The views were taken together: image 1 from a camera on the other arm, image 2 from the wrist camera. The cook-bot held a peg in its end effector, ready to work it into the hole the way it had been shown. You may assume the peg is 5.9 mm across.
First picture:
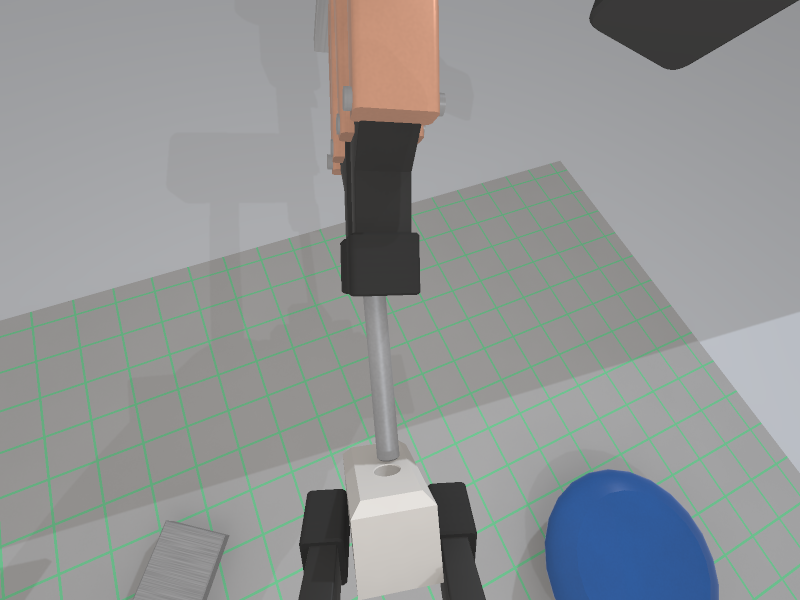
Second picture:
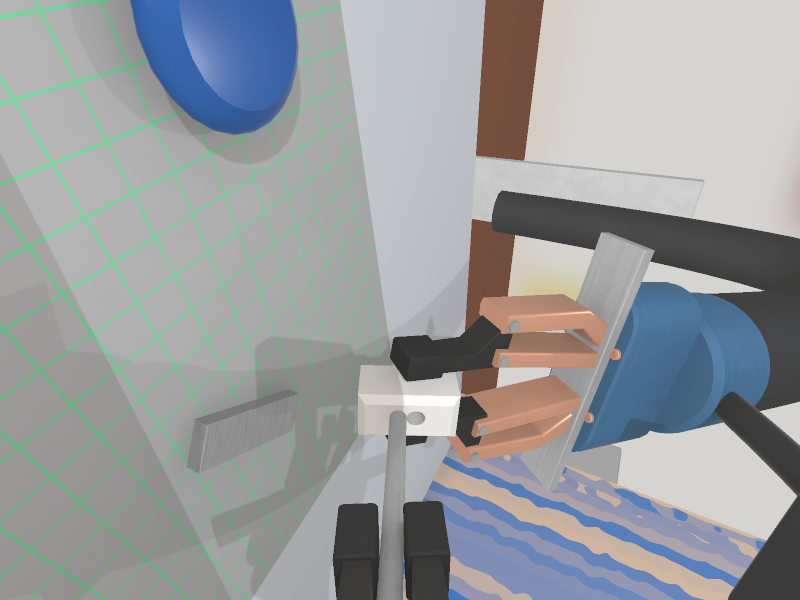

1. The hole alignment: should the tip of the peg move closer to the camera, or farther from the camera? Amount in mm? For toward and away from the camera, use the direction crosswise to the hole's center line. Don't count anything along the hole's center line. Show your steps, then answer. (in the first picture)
The first picture: tip at [388, 457], hole at [386, 469]
The second picture: tip at [398, 416], hole at [415, 419]
Let g be the gap along the axis, d the offset away from the first picture's camera, and s the offset to the right in the first picture
s ≈ 0.6 mm
In the first picture it looks 2.8 mm out along the axis: 0.91 g + 0.41 d = 2.8
In the second picture it looks -6.1 mm across the axis (right is positive): -0.97 d + 0.23 s = -6.1
Solving: g = 0.2 mm, d = 6.4 mm
Answer: 6.4 mm closer
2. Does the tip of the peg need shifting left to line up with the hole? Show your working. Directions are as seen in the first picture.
Tip at [388, 457], hole at [386, 469]
Gap along the axis ≈ 0.3 mm
Pushed straight in, it lands at [388, 458]
Its miss has a component of 2.5 px right
Scale that way ≈ 3.99 px/mm
Offset = 2.5 / 3.99 = 0.6 mm
Answer: yes
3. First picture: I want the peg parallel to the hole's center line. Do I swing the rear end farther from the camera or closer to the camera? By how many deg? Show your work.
If it were straight, the peg would be seen about 67° from end-on
It's seen about 70° from end-on
Its rear end leans 70 - 67 = 3° farther from the camera, so its tip points closer to the camera
Answer: 3° closer
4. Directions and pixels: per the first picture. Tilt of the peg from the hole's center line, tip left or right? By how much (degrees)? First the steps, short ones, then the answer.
Tip at [388, 457]
30 mm back along its center line: [378, 342]
If it were straight, that would be at [377, 342]
The difference has a component of 0.7 px right
At about 3.89 px/mm, that's 0.7 / 3.89 = 0.2 mm
Its rear end leans asin(0.2 / 30) = 0° that way
Answer: 0°
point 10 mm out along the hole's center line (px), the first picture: [383, 429]
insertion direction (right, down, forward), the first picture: [0.09, 1.00, 0.04]
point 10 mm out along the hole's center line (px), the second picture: [417, 440]
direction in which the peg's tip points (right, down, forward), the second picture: [0.03, -0.43, 0.90]
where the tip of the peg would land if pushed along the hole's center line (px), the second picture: [398, 415]
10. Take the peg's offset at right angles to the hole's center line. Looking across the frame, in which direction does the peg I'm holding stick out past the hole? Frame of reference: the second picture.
To the left.
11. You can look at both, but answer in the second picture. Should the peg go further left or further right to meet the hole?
right
